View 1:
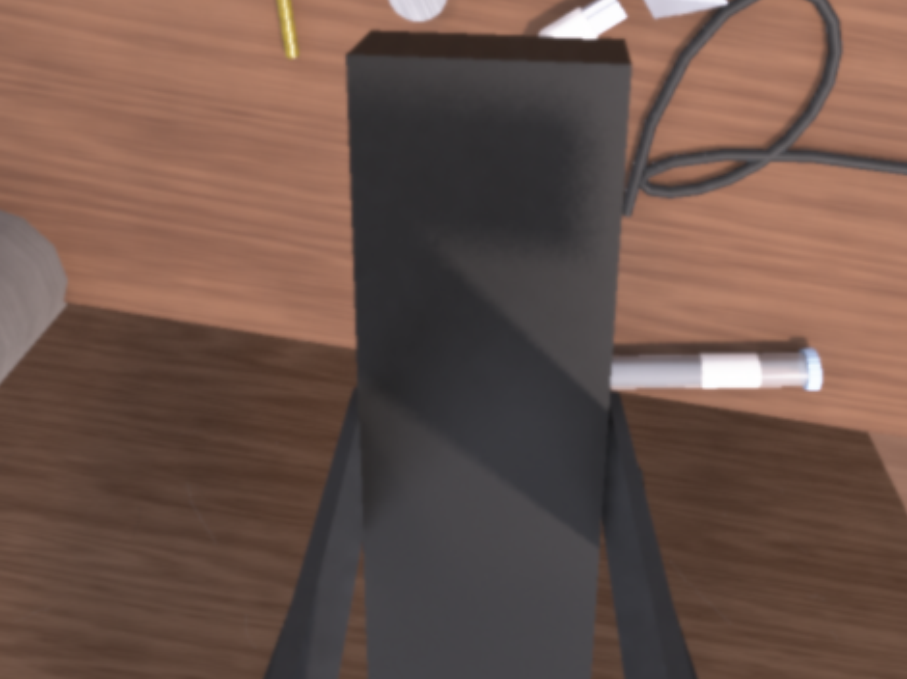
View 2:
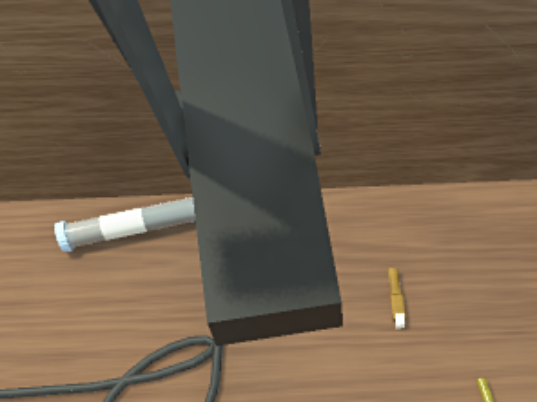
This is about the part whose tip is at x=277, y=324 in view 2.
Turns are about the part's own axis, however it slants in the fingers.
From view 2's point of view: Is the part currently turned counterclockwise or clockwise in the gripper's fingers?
Clockwise
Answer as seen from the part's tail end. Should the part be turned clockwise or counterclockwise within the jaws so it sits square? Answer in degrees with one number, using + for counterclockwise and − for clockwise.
-4
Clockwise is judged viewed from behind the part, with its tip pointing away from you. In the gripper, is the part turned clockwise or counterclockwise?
Counterclockwise
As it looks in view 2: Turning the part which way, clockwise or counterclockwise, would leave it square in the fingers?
Counterclockwise
